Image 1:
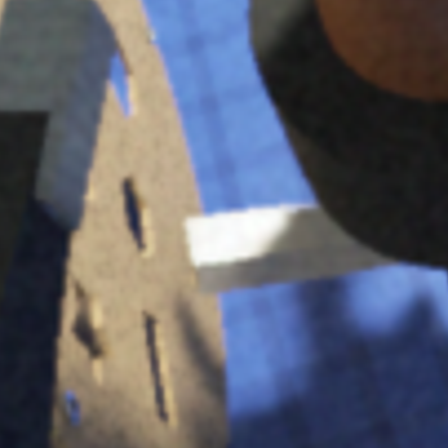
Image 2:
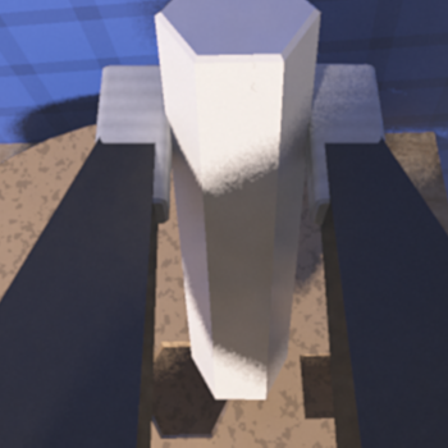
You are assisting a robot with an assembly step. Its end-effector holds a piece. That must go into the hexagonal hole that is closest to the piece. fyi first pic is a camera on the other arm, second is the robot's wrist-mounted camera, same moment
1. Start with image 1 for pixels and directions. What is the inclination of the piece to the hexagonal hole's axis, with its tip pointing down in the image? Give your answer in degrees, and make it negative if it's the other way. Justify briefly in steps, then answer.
Tip at [190, 257]
30 mm back along its center line: [306, 241]
If it were straight, that would be at [303, 231]
The difference has a component of 11.7 px down in the image
At about 3.94 px/mm, that's 11.7 / 3.94 = 3.0 mm
Its back end leans asin(3.0 / 30) = 6° that way, so its tip points up in the image
Answer: -6
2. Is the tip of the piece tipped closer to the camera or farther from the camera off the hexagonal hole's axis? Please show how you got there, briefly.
If it were straight, the piece would be seen about 76° from end-on
It's seen about 92° from end-on
Its back end leans 92 - 76 = 16° farther from the camera, so its tip points closer to the camera
Answer: Closer
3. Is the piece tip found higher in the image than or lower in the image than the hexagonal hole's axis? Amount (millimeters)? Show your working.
Tip at [190, 257], hexagonal hole at [138, 216]
Gap along the axis ≈ 10.9 mm
Pushed straight in, it lands at [150, 266]
Its miss has a component of 52.5 px down in the image
Scale that way ≈ 3.93 px/mm
Offset = 52.5 / 3.93 = 13.4 mm
Answer: 13.4 mm lower
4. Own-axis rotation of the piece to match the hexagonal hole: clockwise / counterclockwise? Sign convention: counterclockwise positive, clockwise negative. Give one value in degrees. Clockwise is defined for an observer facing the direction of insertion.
2
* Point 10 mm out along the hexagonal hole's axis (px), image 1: [174, 207]
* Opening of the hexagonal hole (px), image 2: [186, 388]
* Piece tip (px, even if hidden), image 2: [239, 357]
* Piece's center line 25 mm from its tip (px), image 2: [239, 301]
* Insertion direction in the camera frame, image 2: [0.04, 0.51, 0.86]
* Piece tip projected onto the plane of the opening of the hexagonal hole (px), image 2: [238, 364]
